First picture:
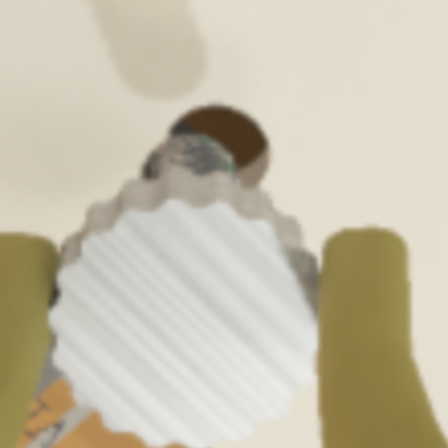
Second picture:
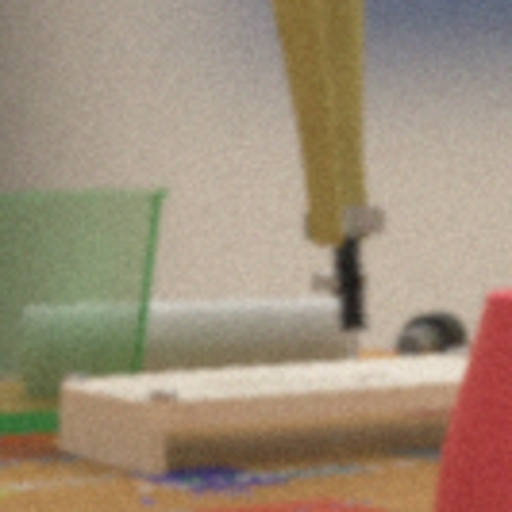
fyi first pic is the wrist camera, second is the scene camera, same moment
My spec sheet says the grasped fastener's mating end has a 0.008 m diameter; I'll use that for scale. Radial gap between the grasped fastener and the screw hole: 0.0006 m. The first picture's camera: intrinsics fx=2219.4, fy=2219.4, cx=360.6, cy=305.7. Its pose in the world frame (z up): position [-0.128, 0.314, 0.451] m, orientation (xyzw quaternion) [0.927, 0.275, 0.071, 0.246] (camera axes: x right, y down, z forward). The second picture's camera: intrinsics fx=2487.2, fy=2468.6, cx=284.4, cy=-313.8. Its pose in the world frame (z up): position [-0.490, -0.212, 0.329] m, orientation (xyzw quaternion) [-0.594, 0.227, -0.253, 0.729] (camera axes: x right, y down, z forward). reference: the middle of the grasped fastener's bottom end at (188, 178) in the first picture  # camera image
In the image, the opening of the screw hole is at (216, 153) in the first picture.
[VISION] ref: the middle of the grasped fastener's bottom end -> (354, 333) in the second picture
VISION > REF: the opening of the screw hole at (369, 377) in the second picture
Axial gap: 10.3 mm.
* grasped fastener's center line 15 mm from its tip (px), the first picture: (188, 251)
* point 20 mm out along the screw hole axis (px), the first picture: (201, 266)
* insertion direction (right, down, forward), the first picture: [0.00, -0.50, 0.87]
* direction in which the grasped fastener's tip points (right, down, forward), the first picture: [-0.07, -0.42, 0.91]
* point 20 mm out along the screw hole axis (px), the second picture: (366, 289)
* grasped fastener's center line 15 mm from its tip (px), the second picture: (348, 267)
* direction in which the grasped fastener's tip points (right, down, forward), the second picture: [0.09, 0.96, -0.28]
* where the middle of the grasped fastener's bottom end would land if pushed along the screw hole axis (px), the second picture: (356, 378)
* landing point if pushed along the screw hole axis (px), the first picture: (197, 124)
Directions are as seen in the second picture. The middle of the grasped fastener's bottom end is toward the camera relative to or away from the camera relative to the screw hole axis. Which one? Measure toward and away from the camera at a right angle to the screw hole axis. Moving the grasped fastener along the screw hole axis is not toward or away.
toward
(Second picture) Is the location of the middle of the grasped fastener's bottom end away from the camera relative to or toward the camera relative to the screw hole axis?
toward
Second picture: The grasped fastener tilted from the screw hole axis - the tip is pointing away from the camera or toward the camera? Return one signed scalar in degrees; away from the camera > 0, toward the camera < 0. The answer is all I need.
-5.3
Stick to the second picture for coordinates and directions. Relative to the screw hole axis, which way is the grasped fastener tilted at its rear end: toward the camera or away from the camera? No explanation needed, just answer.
away
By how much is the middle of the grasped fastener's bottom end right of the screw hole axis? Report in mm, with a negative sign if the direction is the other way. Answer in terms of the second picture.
-3
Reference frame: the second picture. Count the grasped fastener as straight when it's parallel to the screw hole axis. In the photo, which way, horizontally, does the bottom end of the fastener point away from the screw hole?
Right
